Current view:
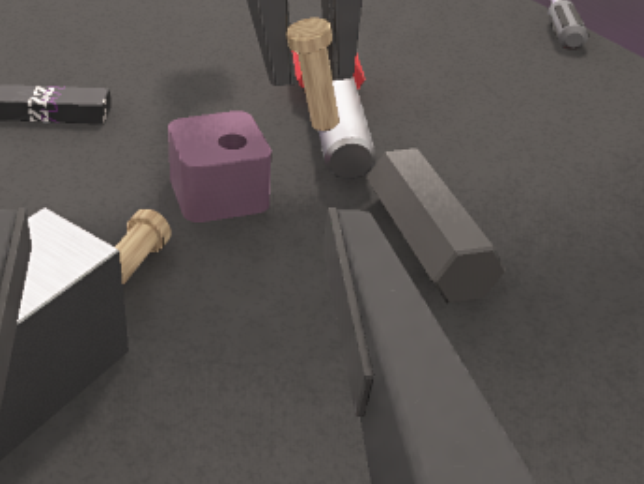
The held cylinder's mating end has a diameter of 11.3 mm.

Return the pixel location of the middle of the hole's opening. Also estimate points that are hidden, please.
(232,141)
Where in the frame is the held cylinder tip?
(326,126)
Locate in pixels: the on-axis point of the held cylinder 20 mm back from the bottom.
(318,84)
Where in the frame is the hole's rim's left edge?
(217,141)
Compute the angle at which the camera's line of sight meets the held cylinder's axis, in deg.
55.5
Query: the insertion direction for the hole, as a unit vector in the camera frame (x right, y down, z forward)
[0.03, 0.87, 0.49]
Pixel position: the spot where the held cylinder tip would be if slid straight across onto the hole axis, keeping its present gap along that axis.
(232,124)
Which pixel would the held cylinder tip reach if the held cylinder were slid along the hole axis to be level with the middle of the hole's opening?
(325,143)
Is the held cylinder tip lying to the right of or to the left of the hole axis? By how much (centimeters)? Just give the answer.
3.82 cm right
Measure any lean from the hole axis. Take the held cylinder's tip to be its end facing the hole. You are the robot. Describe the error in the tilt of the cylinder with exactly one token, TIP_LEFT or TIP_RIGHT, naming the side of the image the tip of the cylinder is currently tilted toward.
TIP_RIGHT
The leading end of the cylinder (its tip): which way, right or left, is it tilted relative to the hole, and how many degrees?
Right, 12.2°
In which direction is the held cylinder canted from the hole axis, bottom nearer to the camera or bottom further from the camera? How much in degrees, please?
3.6° further
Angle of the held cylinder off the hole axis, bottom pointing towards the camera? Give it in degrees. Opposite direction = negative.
-3.6
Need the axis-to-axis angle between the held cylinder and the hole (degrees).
12.7
